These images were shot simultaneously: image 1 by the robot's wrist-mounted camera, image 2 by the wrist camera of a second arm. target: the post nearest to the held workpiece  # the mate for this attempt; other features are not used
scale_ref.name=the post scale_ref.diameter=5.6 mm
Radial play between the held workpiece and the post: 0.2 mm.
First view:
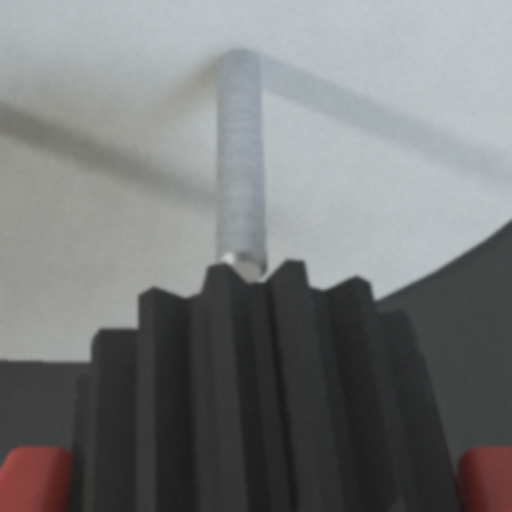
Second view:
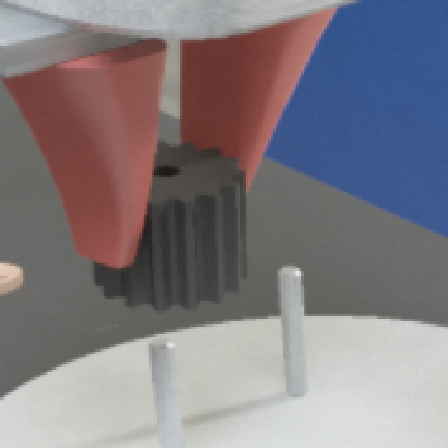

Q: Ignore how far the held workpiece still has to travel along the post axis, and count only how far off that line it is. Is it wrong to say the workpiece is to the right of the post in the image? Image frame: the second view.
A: No
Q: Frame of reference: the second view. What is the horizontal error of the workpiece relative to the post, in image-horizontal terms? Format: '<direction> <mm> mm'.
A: right 3.6 mm
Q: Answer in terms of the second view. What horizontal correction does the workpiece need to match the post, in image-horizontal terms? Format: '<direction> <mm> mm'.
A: left 3.6 mm
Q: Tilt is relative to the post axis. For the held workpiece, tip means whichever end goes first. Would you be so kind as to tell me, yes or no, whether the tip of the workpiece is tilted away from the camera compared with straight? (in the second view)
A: Yes
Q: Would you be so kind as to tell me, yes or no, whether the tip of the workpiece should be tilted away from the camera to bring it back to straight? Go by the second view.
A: No
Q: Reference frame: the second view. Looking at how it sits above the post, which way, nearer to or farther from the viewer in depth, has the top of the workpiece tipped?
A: Toward the viewer
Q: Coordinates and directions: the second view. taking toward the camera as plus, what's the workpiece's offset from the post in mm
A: +4.0 mm
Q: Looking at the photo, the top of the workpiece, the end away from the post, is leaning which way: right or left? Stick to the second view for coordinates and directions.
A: right
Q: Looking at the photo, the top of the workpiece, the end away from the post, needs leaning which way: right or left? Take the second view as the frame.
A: left
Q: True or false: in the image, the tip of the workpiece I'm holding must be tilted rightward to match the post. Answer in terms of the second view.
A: True
